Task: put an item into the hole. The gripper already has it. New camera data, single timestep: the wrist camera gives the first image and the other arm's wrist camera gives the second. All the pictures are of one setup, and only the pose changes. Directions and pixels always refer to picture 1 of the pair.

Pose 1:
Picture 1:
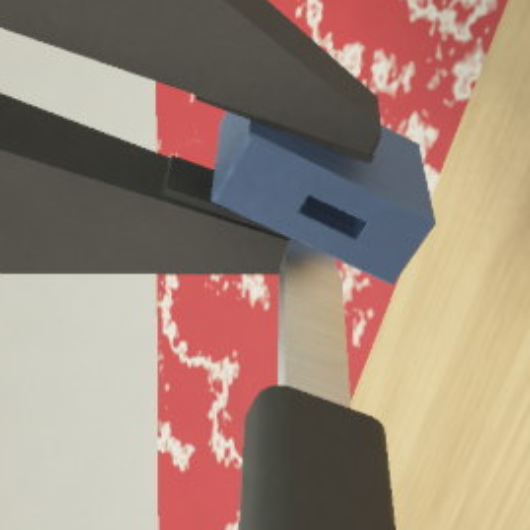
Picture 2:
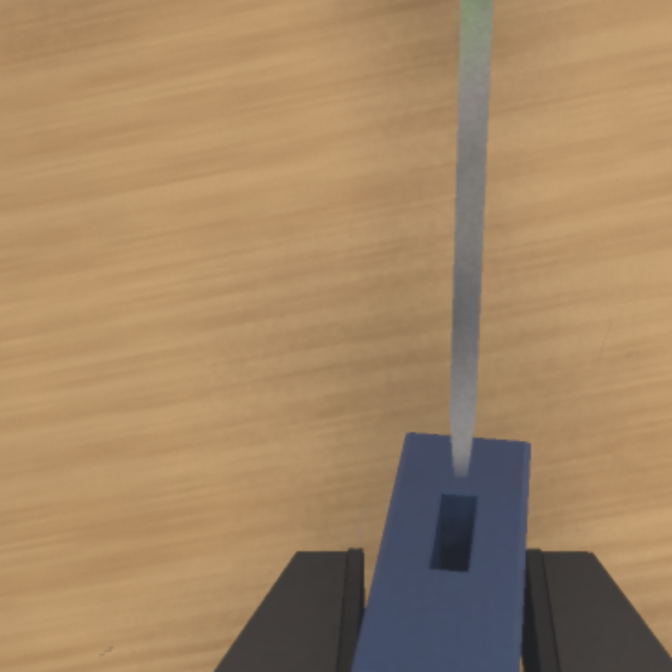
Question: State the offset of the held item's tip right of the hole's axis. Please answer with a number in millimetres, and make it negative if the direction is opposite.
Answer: -4.3

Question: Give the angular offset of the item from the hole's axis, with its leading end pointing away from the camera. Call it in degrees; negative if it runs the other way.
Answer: 0
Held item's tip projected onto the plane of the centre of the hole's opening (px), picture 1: (309, 211)

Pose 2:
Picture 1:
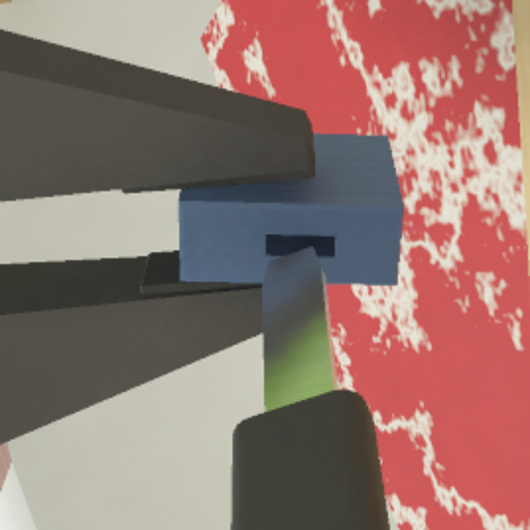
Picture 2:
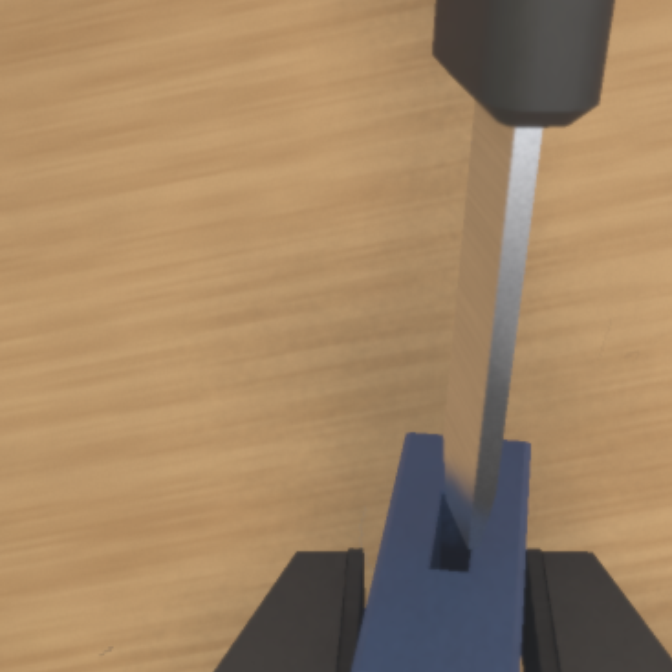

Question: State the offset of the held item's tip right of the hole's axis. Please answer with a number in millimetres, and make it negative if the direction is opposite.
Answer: -1.5

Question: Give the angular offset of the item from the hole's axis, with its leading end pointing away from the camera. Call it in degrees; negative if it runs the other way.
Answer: -3
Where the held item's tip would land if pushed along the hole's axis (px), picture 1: (292, 250)

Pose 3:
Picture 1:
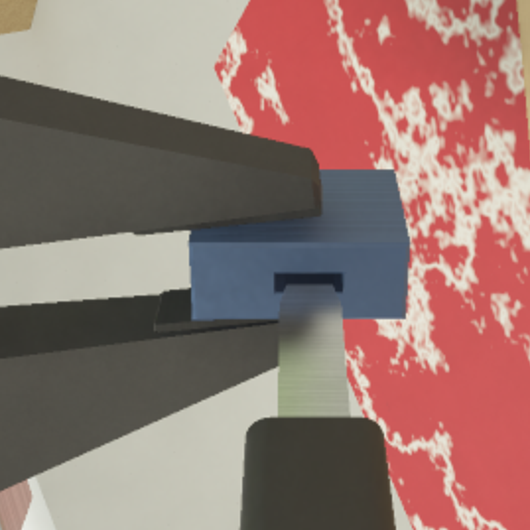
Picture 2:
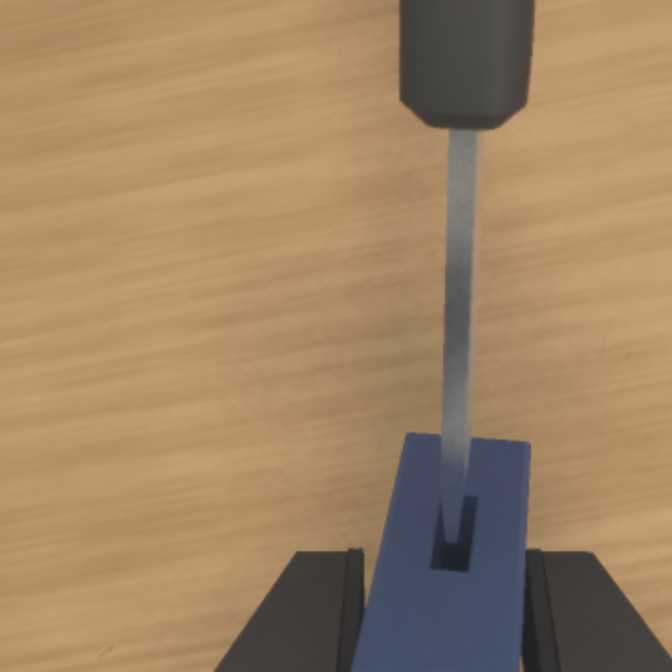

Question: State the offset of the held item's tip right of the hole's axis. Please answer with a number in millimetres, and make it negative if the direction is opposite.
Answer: 0.0

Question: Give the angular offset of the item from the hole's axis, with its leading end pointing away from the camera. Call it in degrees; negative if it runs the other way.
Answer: 0
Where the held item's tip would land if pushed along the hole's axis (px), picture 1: (309, 283)

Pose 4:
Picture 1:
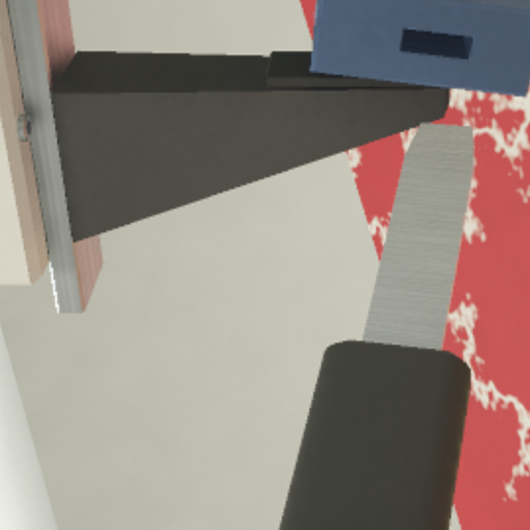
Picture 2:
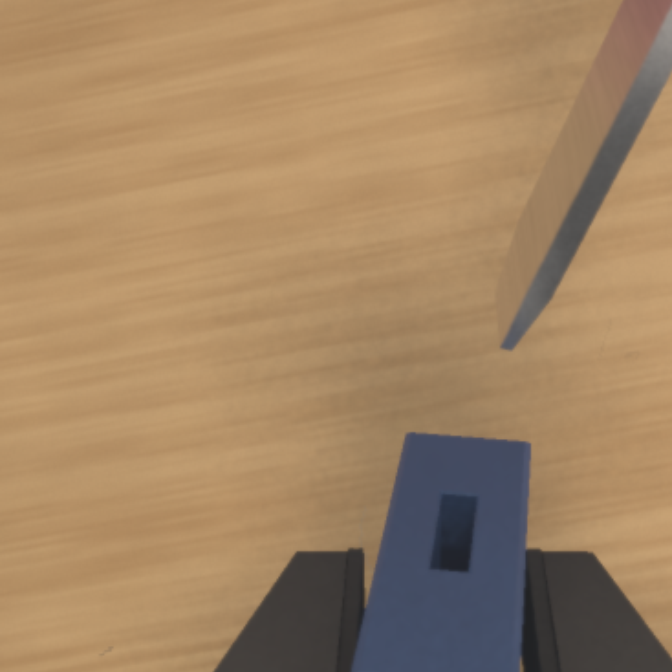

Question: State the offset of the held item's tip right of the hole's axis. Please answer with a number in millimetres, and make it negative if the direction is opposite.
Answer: -0.9

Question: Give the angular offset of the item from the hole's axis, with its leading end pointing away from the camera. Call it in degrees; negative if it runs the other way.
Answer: -15
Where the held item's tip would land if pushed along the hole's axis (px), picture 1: (435, 67)

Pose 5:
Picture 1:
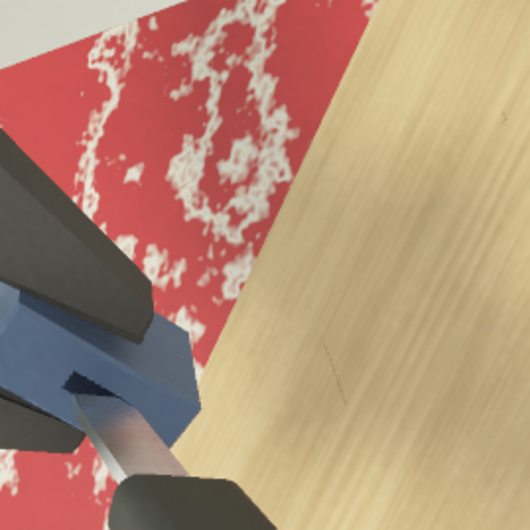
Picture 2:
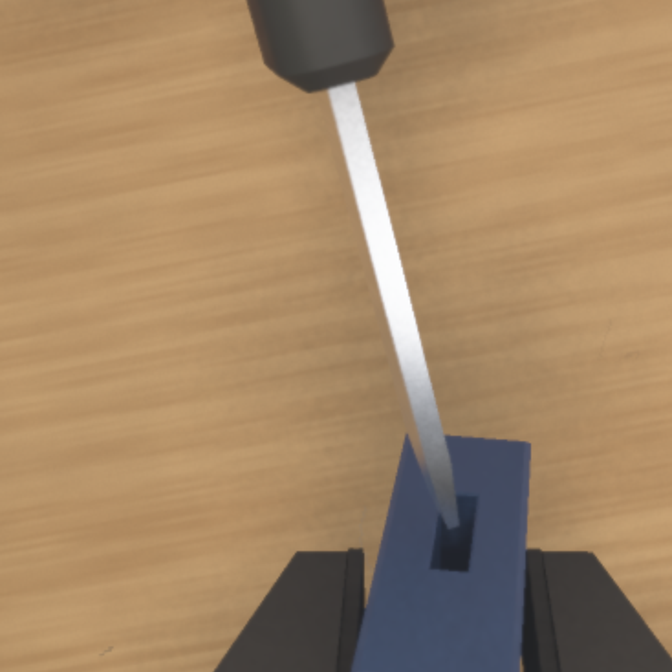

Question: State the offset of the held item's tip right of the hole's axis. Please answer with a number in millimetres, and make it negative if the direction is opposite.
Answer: -0.3

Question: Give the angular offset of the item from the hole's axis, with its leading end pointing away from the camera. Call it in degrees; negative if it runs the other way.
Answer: 9
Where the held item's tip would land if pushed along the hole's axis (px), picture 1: (95, 389)
